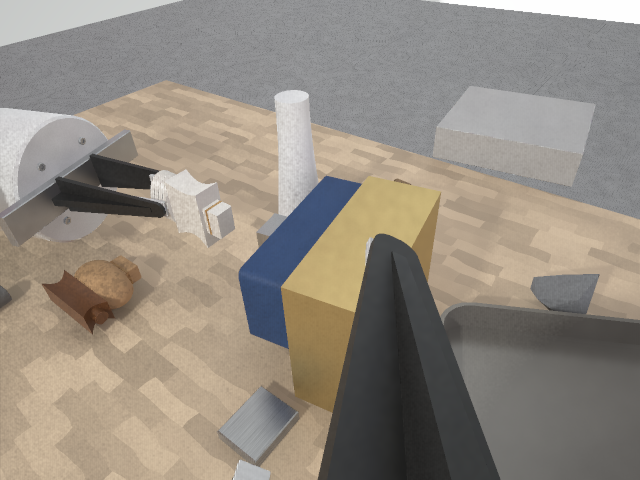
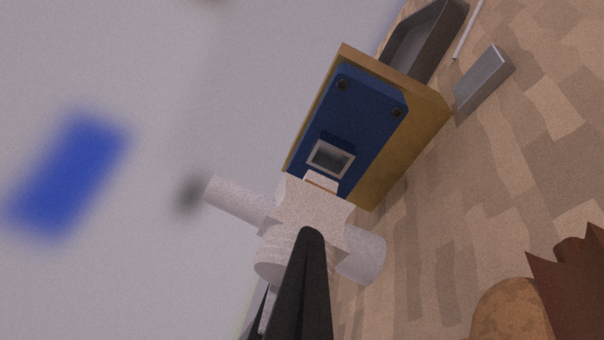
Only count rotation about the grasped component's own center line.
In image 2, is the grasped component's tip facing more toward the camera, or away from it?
Away
